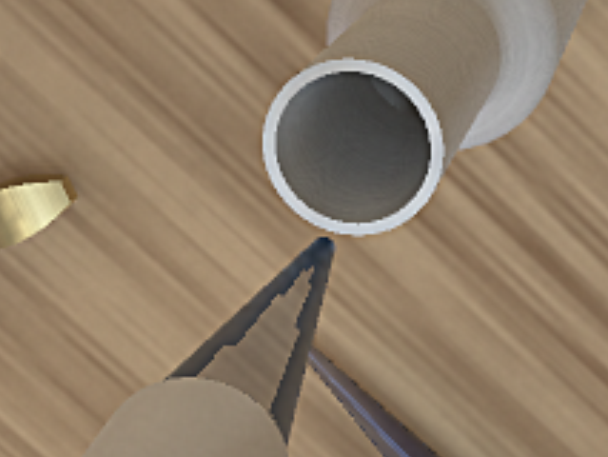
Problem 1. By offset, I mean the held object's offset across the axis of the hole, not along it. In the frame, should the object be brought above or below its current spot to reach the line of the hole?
Above
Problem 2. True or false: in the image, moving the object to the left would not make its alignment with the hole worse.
True
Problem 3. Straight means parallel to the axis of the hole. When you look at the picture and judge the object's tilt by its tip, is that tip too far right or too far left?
The tip is too far left.
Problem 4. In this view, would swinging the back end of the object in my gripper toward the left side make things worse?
No
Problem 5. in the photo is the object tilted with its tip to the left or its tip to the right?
left
